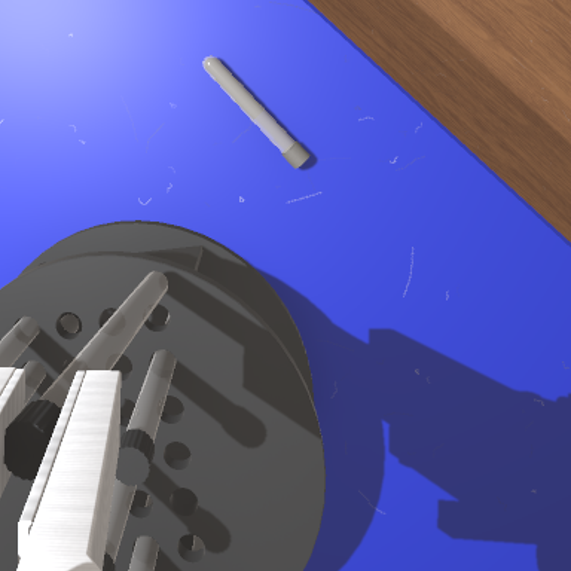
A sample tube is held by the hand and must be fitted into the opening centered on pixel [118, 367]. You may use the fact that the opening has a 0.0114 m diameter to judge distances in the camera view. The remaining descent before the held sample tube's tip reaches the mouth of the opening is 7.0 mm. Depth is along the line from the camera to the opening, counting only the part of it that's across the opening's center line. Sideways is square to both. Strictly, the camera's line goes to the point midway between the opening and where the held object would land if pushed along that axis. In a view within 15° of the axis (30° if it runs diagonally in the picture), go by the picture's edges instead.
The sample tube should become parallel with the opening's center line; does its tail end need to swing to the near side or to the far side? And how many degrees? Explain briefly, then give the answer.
If it were straight, the sample tube would be seen about 25° from end-on
It's seen about 25° from end-on
Its tail end leans 25 - 25 = 0°
Answer: 0°

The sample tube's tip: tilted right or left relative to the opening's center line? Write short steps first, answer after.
Tip at (157, 282)
50 mm back along its center line: (111, 340)
If it were straight, that would be at (125, 350)
The difference has a component of 16.5 px left
At about 3.38 px/mm, that's 16.5 / 3.38 = 4.9 mm
Its tail end leans asin(4.9 / 50) = 6° that way, so its tip points right
Answer: right

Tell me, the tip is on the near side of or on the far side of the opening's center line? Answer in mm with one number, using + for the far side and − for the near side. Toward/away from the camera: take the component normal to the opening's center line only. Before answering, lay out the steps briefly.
Tip at (157, 282), opening at (118, 367)
Gap along the axis ≈ 7.0 mm
Pushed straight in, it lands at (160, 275)
Its miss has a component of 100.3 px to the near side
Scale that way ≈ 2.39 px/mm
Offset = 100.3 / 2.39 = 42.0 mm
Answer: -42.0
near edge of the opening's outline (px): (124, 355)
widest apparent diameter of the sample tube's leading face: 23 px
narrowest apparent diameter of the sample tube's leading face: 21 px
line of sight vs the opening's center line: 33°
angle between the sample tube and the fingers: 12°
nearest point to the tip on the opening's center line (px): (114, 377)
